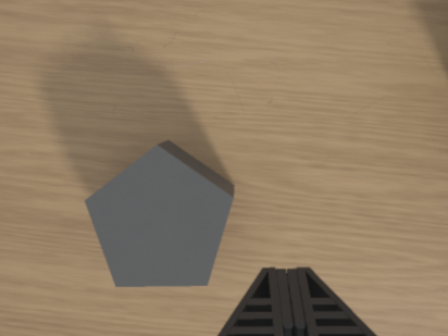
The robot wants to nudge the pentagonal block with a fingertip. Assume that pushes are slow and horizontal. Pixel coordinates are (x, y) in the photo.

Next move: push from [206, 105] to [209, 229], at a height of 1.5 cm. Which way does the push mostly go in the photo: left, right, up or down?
down

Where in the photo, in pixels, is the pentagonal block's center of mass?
[165, 214]

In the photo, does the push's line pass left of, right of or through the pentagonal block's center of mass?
Right of it

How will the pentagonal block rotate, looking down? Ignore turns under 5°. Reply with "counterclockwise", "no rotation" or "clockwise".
clockwise
